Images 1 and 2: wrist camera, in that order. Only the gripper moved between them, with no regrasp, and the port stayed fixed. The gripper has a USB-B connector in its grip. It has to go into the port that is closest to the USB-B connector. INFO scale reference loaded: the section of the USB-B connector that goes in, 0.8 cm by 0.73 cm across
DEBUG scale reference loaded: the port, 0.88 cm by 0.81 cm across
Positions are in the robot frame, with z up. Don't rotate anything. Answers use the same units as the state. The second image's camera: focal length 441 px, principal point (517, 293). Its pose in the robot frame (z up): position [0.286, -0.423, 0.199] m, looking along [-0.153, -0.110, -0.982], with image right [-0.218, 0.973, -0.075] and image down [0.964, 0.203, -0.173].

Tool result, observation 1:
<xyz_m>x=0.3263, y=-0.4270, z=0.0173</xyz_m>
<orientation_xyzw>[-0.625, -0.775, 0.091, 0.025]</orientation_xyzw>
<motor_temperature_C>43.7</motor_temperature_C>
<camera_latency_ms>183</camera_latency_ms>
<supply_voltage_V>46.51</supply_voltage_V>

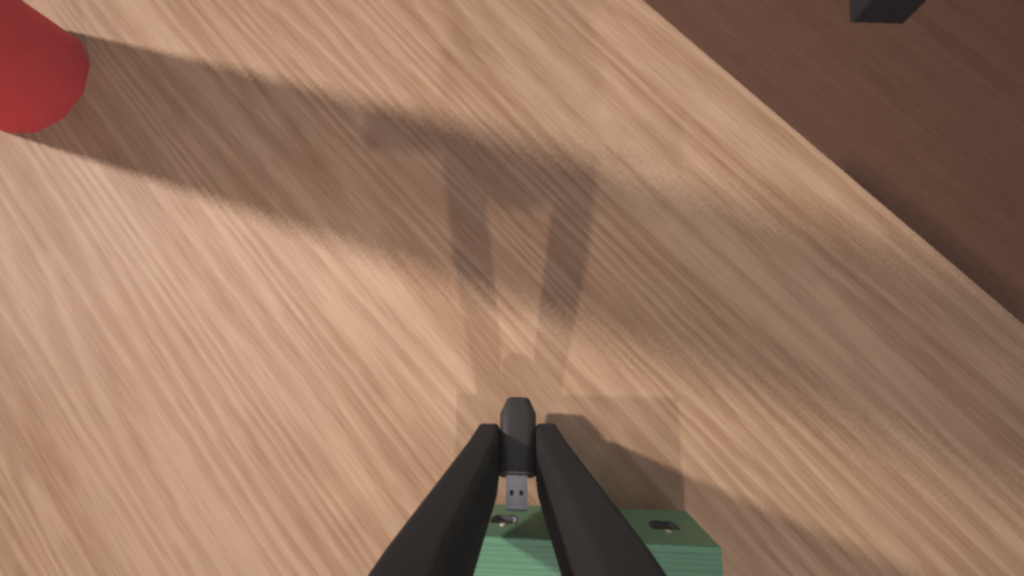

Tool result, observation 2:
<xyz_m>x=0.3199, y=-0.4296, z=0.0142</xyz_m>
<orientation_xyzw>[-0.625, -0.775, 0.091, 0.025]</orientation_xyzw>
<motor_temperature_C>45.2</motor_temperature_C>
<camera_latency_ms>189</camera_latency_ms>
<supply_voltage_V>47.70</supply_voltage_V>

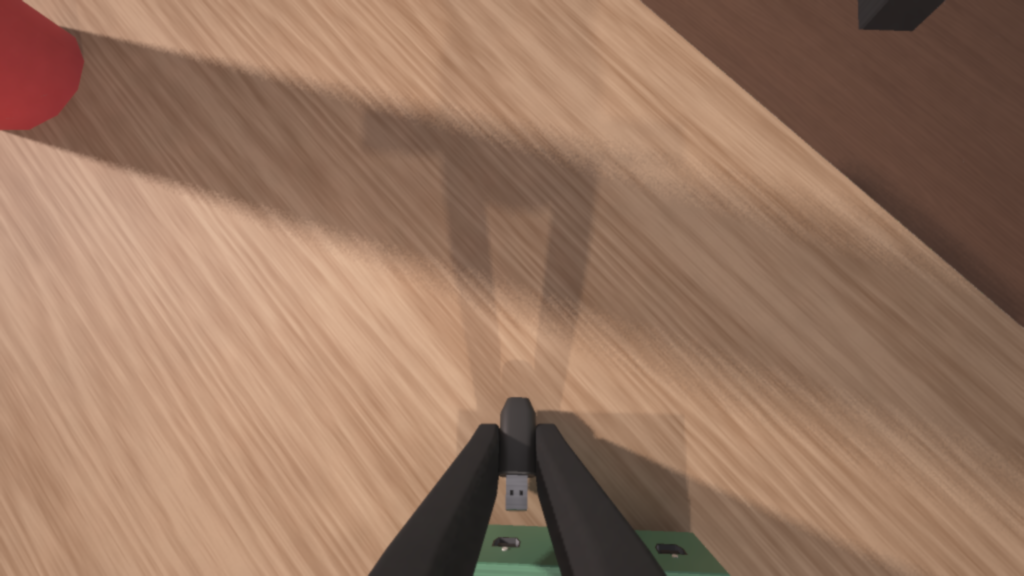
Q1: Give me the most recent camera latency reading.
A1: 189 ms
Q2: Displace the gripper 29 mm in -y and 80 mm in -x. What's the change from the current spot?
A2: x=-0.0800, y=-0.0290, z=0.0000
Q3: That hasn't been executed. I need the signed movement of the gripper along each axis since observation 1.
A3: x=-0.0064, y=-0.0026, z=-0.0031
